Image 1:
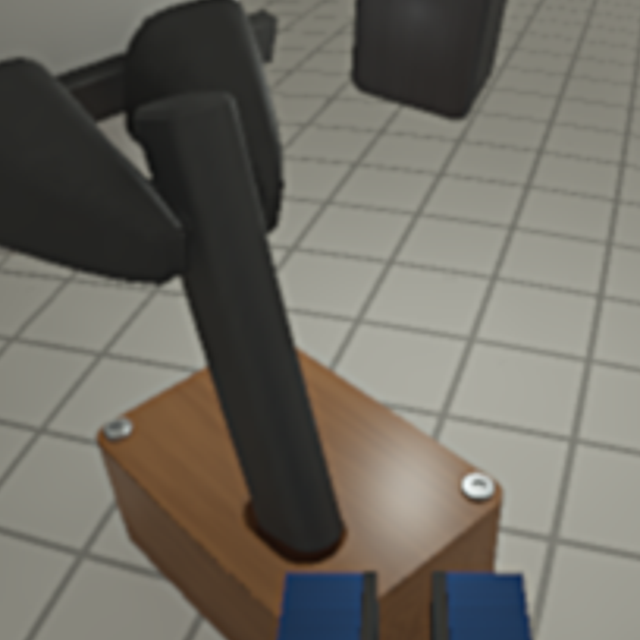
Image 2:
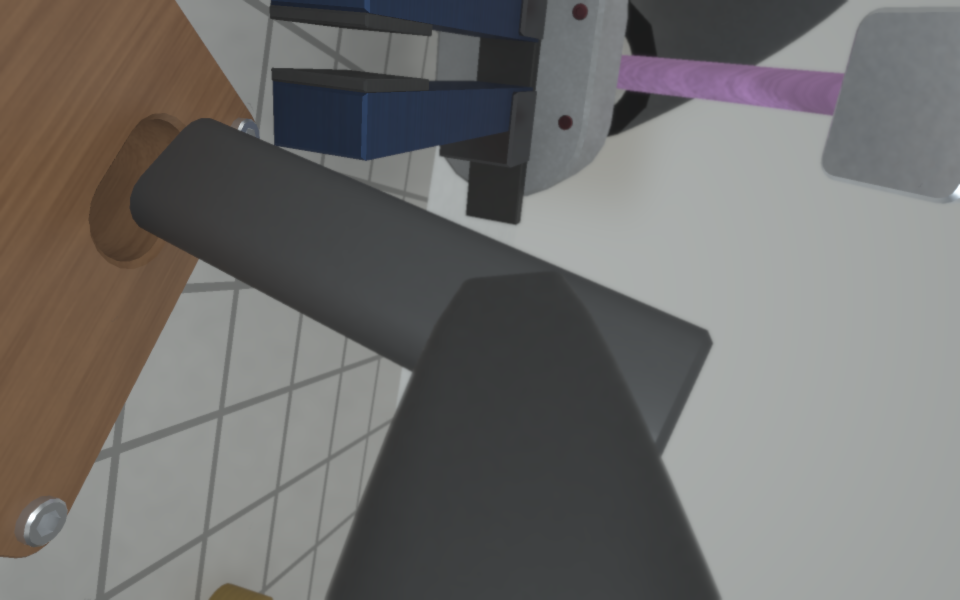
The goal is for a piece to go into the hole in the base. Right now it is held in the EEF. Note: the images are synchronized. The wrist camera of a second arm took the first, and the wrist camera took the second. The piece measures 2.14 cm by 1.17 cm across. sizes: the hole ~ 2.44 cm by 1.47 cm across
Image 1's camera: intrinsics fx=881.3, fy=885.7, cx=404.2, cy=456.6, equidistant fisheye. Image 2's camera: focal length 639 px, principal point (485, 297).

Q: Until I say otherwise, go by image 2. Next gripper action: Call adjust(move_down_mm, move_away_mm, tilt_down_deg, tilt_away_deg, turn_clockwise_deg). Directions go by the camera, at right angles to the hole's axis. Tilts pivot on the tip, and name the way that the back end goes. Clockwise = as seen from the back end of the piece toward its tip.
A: adjust(3.6, -2.9, -13, 7, 0)
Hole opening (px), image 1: (291, 521)
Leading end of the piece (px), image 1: (301, 527)
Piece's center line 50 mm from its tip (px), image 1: (233, 298)
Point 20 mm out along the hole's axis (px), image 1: (281, 450)
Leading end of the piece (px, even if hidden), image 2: (178, 173)
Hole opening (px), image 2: (149, 190)
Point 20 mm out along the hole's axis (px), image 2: (258, 209)
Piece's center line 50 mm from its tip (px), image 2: (434, 295)
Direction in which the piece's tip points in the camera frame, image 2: [-0.86, -0.40, 0.33]
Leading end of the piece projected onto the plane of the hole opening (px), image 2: (165, 170)
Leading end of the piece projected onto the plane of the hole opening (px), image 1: (302, 535)
